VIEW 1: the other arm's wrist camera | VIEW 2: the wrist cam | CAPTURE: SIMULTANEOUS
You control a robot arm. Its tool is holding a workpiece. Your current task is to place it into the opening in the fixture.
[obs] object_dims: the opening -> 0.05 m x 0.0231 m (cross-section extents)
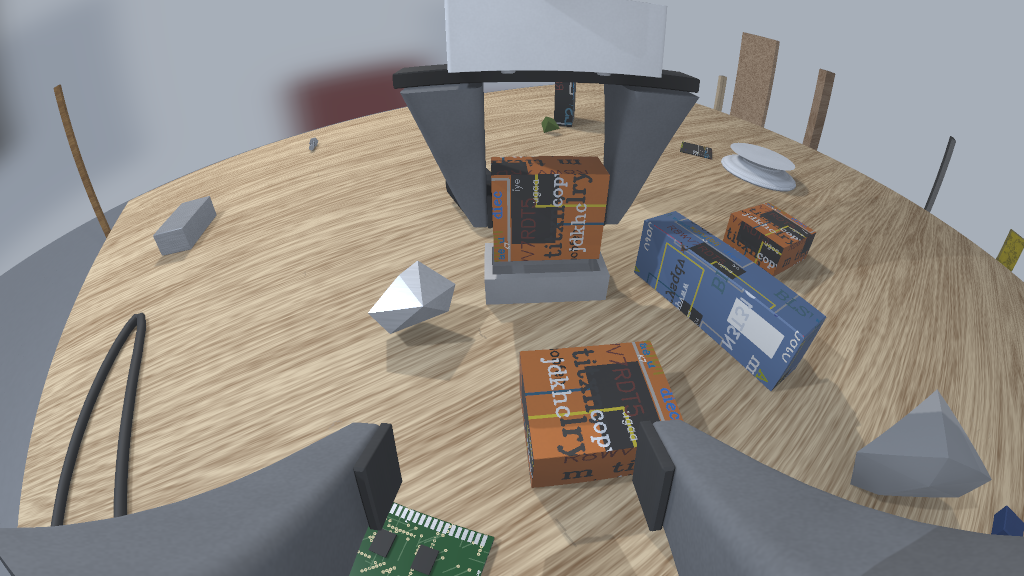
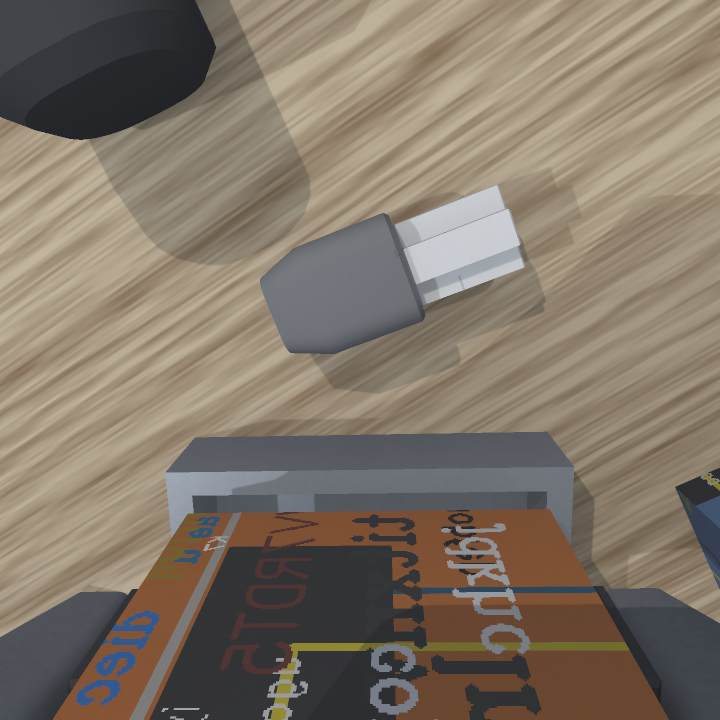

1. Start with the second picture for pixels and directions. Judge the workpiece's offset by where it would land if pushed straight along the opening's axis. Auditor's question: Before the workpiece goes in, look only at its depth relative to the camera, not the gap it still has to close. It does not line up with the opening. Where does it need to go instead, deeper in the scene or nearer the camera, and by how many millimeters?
Deeper in the scene, 1.0 mm
